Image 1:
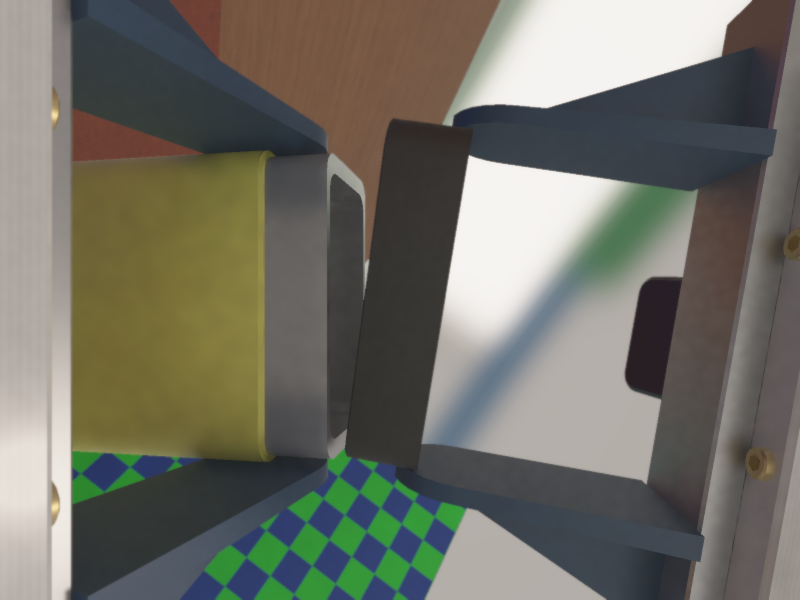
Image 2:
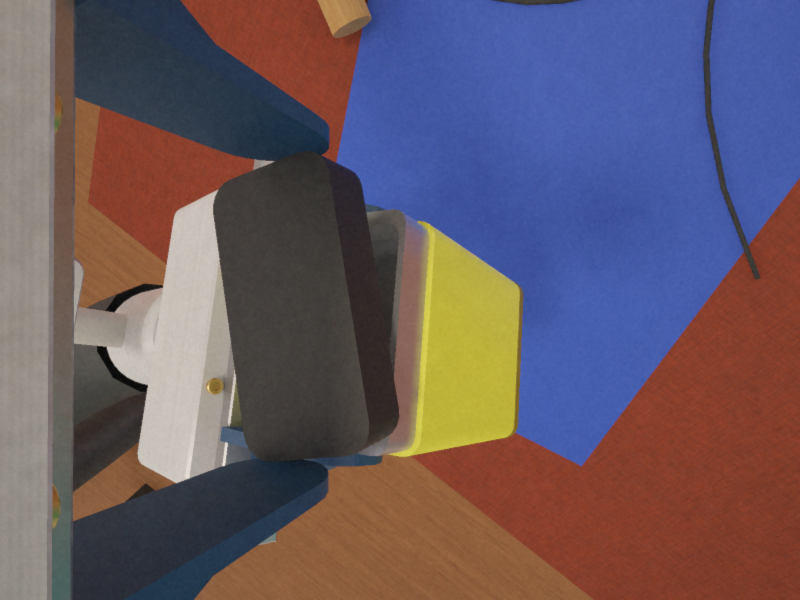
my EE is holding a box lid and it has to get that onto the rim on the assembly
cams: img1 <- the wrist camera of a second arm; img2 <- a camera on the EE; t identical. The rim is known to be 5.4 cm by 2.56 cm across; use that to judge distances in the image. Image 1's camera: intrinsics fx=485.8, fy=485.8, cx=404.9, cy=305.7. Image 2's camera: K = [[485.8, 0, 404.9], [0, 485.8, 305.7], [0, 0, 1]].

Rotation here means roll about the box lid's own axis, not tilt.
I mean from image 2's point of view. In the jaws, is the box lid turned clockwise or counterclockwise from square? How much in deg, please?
counterclockwise, 10.7°
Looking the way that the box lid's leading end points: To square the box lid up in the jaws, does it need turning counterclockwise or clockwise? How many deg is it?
clockwise, 10.7°
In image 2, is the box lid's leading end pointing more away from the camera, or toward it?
away
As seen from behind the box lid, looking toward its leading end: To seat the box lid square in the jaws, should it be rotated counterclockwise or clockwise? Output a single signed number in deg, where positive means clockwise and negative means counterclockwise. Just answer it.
10.7
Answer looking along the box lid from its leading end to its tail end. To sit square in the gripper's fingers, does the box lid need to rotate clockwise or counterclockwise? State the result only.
counterclockwise
